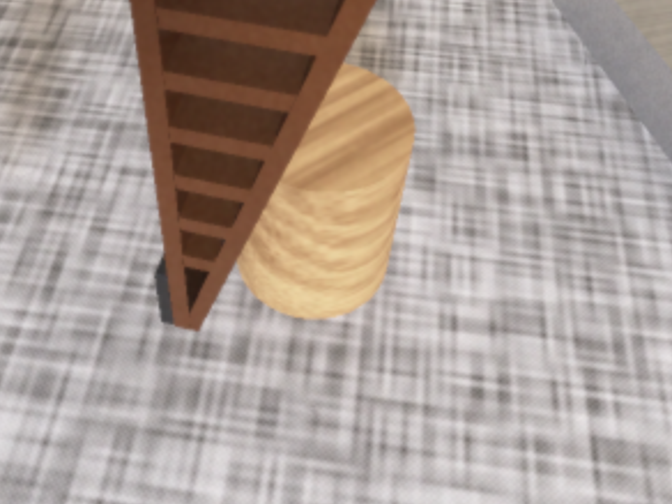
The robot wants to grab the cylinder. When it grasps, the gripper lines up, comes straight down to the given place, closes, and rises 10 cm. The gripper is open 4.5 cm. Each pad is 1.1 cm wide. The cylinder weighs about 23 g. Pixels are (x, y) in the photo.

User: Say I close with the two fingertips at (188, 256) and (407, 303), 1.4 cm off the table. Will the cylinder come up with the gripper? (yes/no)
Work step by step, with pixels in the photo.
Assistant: Way in: clear.
The fingers overlap it by 2.9 cm from their tips.
They meet a corner or a slope.
That's too steep for friction to hold.
Answer: no
